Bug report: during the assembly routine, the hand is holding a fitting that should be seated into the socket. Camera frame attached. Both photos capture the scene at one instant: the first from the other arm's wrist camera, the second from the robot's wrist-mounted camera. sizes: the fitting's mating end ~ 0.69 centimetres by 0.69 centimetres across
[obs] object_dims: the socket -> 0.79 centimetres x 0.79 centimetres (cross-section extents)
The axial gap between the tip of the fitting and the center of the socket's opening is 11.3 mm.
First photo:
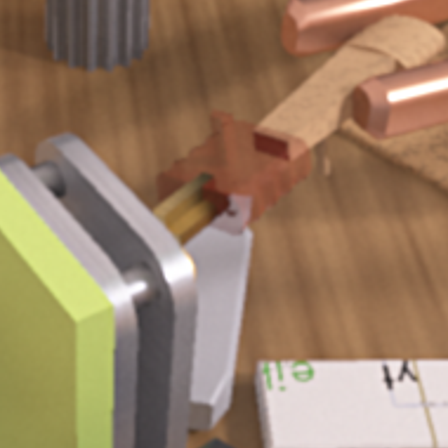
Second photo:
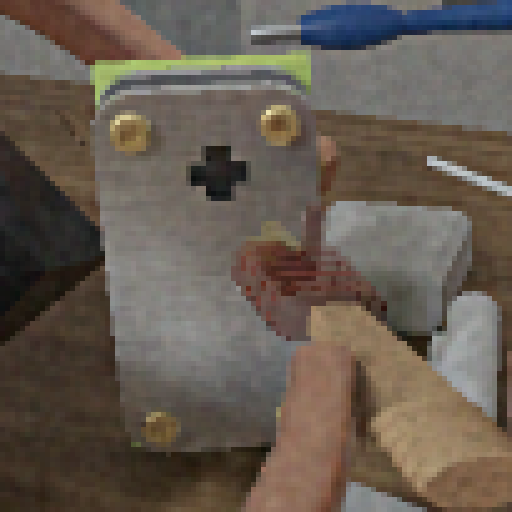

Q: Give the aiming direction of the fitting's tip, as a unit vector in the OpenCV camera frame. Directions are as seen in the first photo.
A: [-0.61, 0.49, -0.62]
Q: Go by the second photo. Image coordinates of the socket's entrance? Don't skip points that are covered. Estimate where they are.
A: (218, 173)
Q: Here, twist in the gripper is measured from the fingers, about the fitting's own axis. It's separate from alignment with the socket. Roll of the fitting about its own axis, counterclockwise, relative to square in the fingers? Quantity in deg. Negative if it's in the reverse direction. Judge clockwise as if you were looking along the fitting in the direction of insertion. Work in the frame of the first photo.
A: -12
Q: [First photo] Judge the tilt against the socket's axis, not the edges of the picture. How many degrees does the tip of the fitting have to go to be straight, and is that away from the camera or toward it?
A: 11°, away from the camera
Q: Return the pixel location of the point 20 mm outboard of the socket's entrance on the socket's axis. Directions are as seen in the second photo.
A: (220, 229)
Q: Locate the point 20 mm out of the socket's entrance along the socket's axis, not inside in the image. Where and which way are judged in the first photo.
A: (243, 201)
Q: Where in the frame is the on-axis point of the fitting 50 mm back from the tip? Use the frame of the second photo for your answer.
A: (414, 408)
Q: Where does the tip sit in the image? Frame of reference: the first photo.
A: (161, 234)
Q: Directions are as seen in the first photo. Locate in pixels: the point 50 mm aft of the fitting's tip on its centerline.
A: (358, 75)
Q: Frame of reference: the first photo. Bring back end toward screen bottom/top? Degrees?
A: Toward screen bottom, 13°
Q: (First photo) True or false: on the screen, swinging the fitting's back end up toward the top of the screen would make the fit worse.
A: True
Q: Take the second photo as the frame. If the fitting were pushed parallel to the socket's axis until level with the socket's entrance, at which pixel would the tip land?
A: (262, 211)
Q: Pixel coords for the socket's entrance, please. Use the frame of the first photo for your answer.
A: (115, 255)
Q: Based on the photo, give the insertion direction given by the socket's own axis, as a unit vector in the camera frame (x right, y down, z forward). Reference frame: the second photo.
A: [-0.15, -0.41, 0.90]
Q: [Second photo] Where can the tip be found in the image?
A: (266, 243)
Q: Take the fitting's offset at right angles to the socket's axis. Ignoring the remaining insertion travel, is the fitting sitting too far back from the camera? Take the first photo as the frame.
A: Yes.
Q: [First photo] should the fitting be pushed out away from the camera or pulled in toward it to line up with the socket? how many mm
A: pulled in toward the camera, 8.9 mm
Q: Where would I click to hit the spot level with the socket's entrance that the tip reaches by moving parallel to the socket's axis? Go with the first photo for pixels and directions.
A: (90, 264)
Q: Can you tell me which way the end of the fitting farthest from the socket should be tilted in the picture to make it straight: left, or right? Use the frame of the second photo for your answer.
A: Left
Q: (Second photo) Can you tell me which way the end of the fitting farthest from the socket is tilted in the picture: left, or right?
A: Right
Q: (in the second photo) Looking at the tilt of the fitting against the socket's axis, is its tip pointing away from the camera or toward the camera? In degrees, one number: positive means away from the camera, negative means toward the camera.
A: 1
